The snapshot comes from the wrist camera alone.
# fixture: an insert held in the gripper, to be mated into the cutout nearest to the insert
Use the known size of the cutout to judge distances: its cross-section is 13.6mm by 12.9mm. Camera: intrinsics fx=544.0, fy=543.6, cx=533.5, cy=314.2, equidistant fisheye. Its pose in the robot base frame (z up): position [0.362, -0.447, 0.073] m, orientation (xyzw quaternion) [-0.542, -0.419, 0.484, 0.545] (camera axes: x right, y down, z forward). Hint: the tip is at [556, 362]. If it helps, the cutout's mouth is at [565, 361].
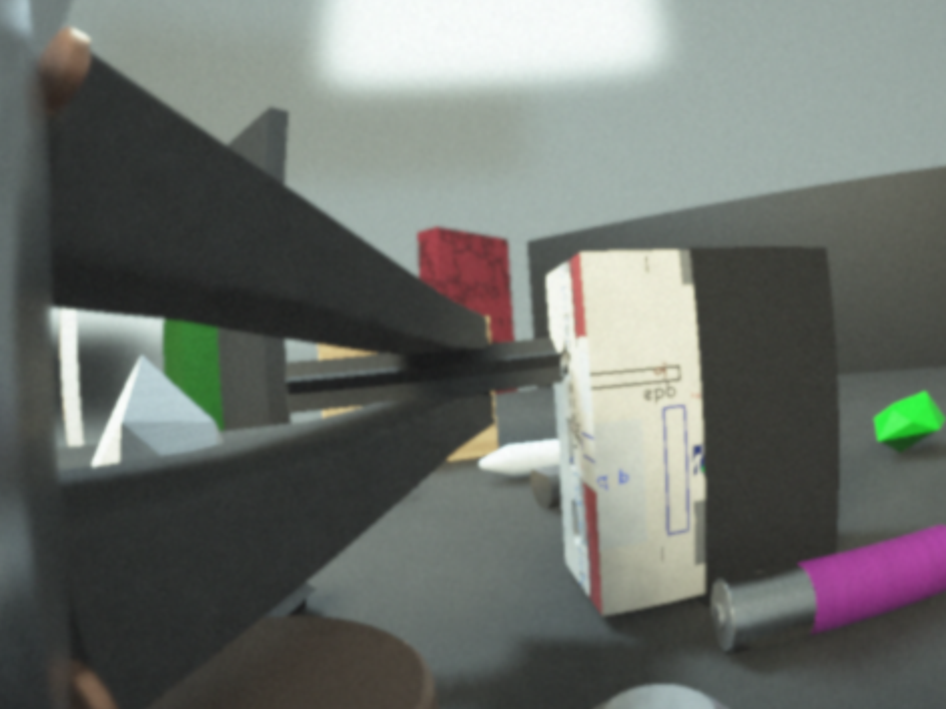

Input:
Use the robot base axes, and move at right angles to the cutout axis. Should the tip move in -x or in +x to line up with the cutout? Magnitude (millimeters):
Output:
Can't tell exactly from this view: somewhere between 3.0 mm -x and 7.0 mm +x. I'd look again from closer, or from another side.
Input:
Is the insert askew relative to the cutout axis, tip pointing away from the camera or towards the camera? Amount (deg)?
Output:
away, 8°
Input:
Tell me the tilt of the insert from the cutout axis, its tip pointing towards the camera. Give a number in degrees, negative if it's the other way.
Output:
-8
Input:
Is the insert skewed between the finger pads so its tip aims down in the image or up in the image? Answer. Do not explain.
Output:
up
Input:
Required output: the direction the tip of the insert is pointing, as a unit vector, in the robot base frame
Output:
[-0.14, 0.99, 0.04]
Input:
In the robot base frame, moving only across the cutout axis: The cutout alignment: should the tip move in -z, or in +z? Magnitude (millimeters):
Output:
+z, 0.1 mm
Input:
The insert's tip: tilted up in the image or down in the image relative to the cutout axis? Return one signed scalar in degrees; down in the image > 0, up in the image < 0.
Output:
-2
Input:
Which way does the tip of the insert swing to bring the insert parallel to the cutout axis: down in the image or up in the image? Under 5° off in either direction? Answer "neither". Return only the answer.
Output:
neither
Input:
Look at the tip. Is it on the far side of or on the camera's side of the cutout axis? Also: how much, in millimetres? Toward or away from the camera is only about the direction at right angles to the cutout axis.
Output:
Can't tell exactly from this view: probably between 7.0 mm to the camera's side and 3.0 mm to the far side. A closer look or another angle would help.
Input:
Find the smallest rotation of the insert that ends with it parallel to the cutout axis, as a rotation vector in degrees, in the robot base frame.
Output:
[-2, 0, -8]
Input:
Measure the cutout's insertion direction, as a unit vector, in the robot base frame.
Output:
[0.00, 1.00, 0.00]
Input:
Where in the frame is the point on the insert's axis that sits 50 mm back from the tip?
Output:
[369, 382]
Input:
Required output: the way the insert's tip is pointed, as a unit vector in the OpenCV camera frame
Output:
[0.94, -0.08, 0.32]
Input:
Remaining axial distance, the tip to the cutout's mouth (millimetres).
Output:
2.7 mm
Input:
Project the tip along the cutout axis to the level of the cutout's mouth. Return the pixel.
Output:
[566, 361]
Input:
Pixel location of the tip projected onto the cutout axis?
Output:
[555, 361]
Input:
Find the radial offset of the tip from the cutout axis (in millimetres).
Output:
1.2 mm
